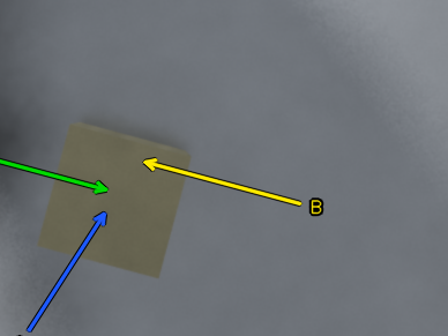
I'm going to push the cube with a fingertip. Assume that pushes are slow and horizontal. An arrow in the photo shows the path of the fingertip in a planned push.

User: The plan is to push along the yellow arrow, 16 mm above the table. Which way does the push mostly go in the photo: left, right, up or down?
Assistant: left

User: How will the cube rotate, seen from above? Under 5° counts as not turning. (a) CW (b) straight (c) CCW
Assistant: c
